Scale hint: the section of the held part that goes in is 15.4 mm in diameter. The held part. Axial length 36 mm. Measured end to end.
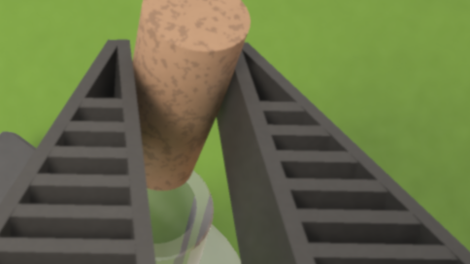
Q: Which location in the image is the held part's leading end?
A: (156, 160)
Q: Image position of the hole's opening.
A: (152, 203)
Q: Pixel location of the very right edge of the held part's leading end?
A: (192, 169)
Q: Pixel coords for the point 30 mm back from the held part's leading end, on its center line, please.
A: (188, 40)
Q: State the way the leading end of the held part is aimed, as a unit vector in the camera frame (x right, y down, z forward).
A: [-0.09, 0.70, 0.71]
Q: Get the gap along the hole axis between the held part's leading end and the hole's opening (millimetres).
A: 7.8 mm
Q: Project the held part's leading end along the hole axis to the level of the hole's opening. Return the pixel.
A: (152, 183)
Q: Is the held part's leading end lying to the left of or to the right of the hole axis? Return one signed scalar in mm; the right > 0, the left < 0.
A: -0.7
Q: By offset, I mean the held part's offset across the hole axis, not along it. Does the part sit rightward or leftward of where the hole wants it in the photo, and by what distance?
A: Leftward, 0.7 mm
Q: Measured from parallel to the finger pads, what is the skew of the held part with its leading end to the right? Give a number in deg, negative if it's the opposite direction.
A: -4
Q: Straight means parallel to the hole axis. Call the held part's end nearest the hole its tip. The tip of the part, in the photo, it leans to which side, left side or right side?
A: left
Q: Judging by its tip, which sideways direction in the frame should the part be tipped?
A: Right
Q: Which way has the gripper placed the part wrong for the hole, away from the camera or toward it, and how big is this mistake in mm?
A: Away from the camera, 4.2 mm.
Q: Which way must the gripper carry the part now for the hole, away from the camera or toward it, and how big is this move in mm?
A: Toward the camera, 4.2 mm.
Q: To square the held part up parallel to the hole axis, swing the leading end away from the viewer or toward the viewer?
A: away
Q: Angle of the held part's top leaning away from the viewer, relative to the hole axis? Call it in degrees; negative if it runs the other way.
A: +7
